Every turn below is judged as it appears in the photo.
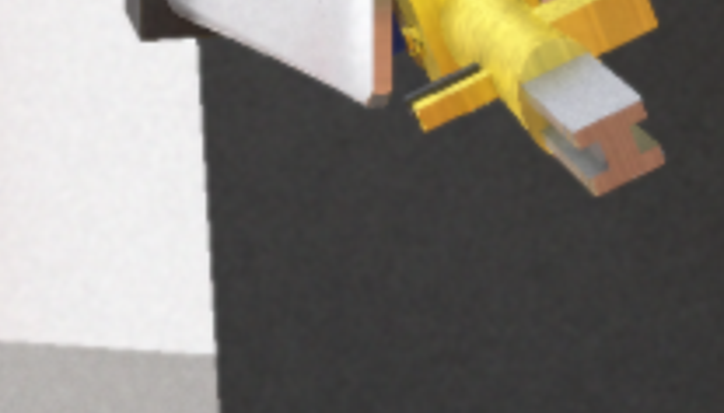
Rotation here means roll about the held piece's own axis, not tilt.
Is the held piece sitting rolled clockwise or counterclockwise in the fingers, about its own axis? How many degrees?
22° counterclockwise
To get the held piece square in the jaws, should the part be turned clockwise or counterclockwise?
clockwise
